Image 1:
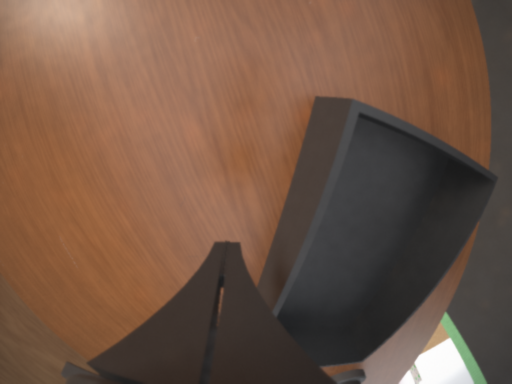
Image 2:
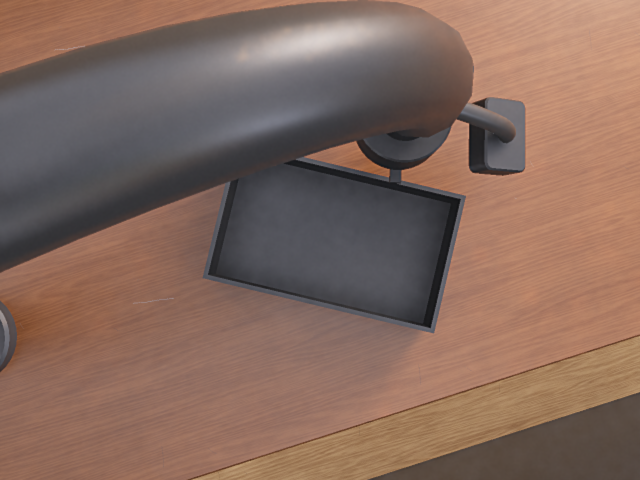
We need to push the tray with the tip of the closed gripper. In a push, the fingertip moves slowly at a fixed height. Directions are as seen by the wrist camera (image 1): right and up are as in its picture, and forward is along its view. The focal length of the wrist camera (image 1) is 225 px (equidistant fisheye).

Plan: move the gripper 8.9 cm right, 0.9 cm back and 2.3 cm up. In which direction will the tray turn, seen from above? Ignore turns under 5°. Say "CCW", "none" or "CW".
CW

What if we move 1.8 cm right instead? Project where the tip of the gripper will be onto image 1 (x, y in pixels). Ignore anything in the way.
[264, 247]

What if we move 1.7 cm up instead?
[227, 212]
